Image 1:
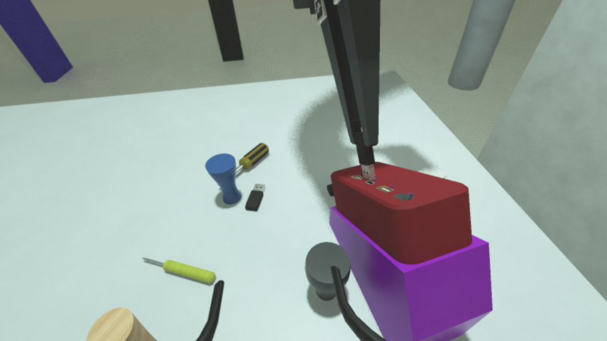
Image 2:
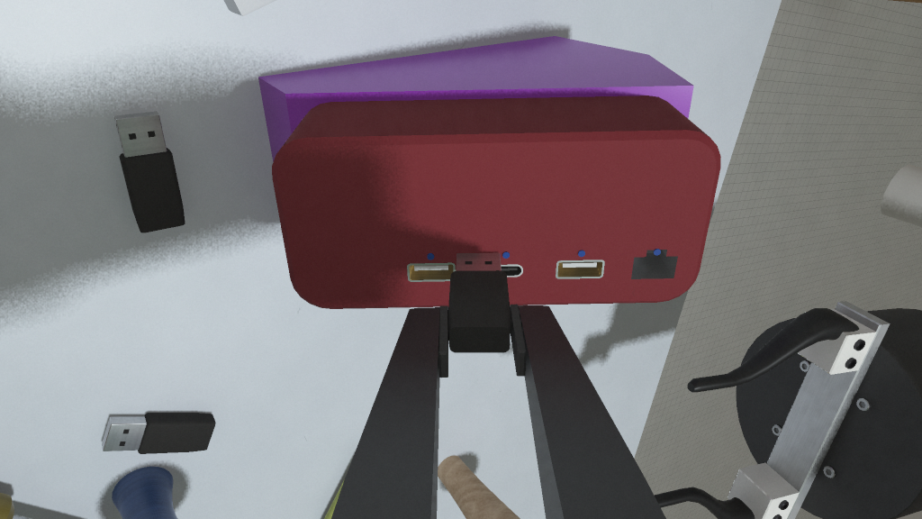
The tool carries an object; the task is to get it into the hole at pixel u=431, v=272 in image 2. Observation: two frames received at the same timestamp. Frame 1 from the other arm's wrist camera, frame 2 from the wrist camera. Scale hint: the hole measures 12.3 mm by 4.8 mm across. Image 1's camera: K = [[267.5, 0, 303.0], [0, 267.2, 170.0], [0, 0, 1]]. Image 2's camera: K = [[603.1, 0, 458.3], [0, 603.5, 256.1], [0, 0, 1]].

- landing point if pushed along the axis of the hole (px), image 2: (478,259)
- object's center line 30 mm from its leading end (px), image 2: (479,322)
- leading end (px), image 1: (369,178)
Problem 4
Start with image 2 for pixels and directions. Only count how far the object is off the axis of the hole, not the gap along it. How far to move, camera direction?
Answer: 4 mm away from the camera.
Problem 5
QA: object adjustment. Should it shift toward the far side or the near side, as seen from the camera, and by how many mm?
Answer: Far side, 4 mm
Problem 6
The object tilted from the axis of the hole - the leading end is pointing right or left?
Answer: right
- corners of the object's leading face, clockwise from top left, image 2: (456,252), (500,252), (499,266), (456,266)
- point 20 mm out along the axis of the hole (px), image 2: (429,312)
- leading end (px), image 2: (478,259)
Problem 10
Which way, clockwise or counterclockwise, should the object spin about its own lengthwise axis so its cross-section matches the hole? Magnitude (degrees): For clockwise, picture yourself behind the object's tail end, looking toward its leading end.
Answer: 0 deg
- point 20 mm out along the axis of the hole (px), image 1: (353,153)
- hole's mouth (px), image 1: (357,177)
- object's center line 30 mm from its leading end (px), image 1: (363,140)
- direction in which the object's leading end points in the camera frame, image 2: [0.02, -0.49, 0.87]
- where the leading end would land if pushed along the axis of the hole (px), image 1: (369,179)
